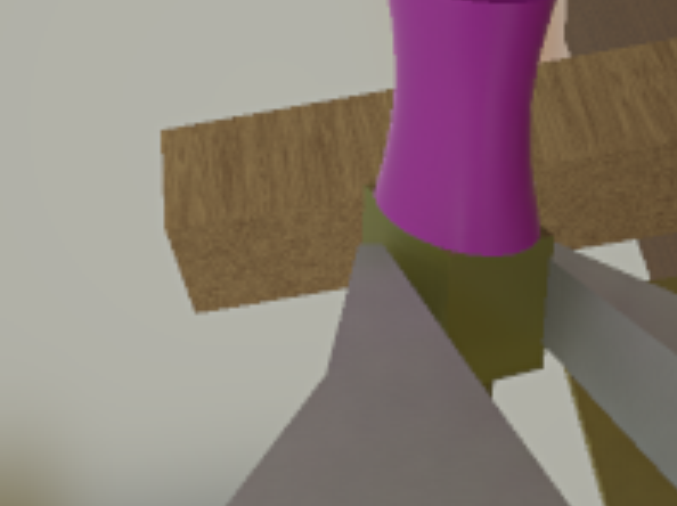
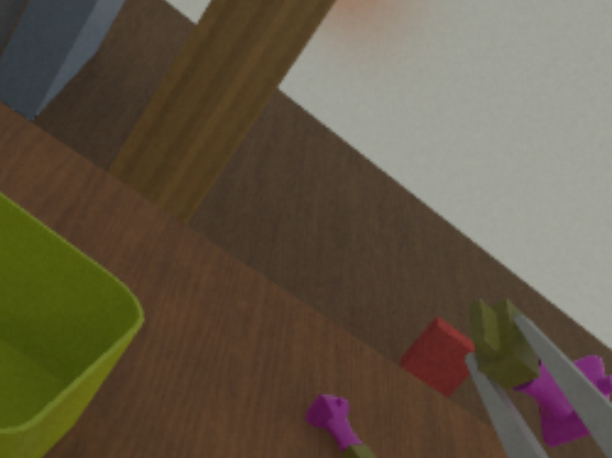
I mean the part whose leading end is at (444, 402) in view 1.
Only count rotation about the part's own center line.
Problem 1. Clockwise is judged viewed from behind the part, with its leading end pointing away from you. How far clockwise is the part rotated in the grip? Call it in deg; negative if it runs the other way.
-19.9
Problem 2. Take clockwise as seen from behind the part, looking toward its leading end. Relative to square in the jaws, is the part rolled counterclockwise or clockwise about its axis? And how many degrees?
counterclockwise, 19.9°
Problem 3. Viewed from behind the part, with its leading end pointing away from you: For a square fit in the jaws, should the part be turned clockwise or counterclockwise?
clockwise
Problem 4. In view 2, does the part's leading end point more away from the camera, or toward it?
toward
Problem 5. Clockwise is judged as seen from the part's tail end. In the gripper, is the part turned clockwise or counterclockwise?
counterclockwise
